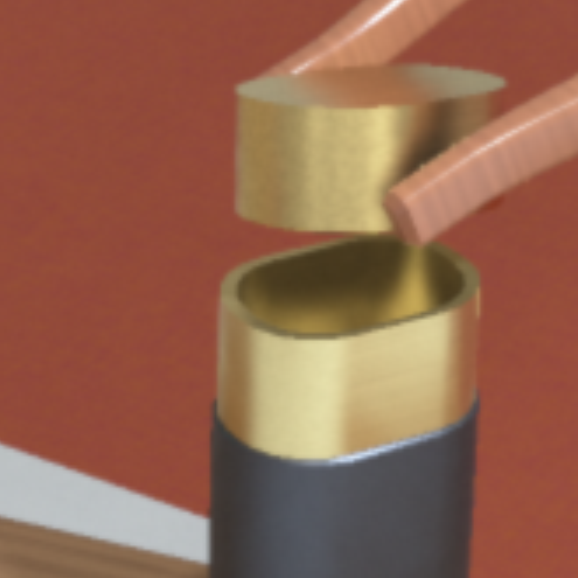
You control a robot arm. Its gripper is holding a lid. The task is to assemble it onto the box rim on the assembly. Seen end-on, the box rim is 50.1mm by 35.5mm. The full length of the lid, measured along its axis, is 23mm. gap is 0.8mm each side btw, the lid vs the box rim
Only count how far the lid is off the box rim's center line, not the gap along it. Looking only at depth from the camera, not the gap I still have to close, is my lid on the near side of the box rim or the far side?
It's on the far side.
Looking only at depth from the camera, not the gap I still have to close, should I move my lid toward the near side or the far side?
Toward the near side.
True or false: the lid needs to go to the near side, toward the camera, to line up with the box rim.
True
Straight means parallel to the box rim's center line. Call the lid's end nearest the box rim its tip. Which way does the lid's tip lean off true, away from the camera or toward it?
Toward
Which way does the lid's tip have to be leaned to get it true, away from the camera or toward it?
Away
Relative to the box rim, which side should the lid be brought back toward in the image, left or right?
Left
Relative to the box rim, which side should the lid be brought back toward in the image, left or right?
Left
